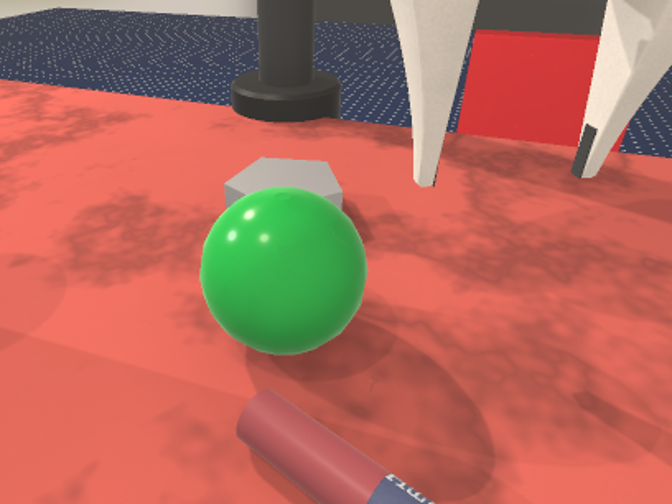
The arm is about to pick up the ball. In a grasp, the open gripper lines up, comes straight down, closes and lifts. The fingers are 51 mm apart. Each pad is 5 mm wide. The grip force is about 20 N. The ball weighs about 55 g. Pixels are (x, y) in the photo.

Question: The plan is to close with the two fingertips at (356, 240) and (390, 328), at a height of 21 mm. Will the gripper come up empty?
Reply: Yes
